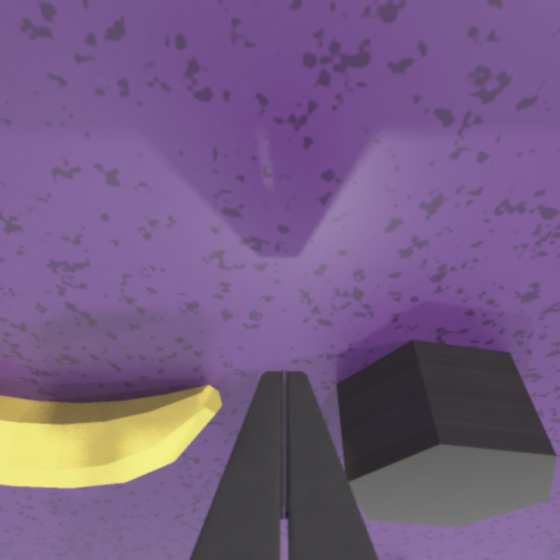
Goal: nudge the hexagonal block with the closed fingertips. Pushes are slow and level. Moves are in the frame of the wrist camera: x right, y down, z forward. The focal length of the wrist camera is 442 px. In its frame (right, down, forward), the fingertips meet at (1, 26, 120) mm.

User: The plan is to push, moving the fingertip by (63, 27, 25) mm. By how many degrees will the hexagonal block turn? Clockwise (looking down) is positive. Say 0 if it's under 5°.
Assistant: 26

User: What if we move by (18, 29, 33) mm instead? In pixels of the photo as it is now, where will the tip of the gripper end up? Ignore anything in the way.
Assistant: (336, 438)

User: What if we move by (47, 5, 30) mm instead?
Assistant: (422, 371)

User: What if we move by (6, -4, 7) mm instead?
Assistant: (306, 357)

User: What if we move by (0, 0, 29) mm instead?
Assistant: (283, 356)

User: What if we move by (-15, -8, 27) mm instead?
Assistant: (238, 334)
